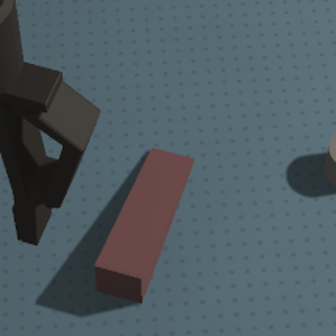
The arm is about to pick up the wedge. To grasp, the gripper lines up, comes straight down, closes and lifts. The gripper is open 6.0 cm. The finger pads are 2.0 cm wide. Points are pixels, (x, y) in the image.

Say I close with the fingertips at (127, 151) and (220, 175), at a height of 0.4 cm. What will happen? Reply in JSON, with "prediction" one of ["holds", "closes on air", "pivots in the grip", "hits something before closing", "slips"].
{"prediction": "holds"}
